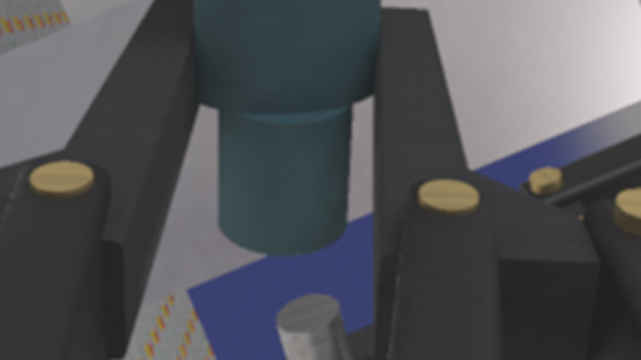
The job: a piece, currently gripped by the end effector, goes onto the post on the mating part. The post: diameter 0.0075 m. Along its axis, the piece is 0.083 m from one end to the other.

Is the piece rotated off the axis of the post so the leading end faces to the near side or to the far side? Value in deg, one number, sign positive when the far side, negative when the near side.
4
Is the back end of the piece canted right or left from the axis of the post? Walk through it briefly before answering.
Leading end at (282, 222)
20 mm back along its center line: (287, 59)
If it were straight, that would be at (238, 62)
The difference has a component of 47.5 px right
At about 9.47 px/mm, that's 47.5 / 9.47 = 5.0 mm
Its back end leans asin(5.0 / 20) = 14° that way, so its leading end points left
So: Right
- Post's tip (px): (307, 313)
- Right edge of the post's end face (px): (338, 304)
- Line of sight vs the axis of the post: 57°
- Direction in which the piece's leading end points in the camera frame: [-0.06, 0.91, 0.41]
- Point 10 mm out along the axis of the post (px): (287, 241)
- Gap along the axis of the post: 12.5 mm
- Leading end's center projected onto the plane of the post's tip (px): (307, 313)
